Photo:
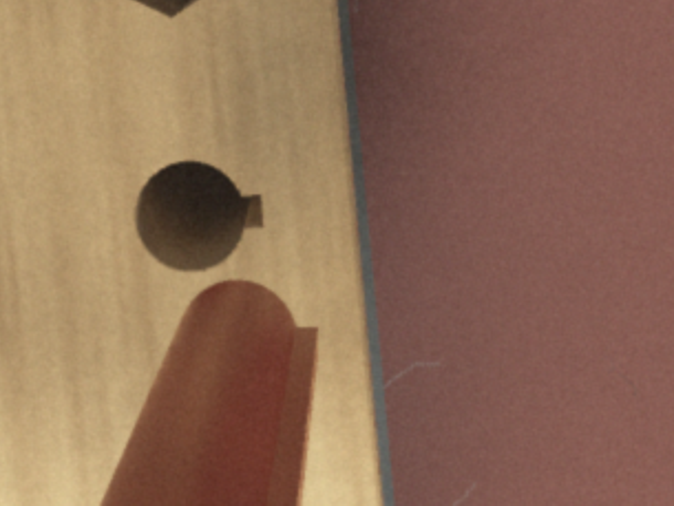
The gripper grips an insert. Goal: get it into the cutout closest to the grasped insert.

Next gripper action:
Twist the insert 6° counterclockwise, as seen from its rear end. Move the insert 6.1 mm left and 6.7 mm toward the top of the picture. Then guide it straight in.
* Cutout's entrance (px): (190, 216)
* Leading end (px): (237, 340)
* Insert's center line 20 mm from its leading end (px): (218, 408)
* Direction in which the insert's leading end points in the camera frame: [0.10, 0.02, 0.99]
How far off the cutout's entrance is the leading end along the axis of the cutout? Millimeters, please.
Unclear when looking along the axis: about 15 to 34 mm. A look from the side would help.
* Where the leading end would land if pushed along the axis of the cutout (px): (249, 281)
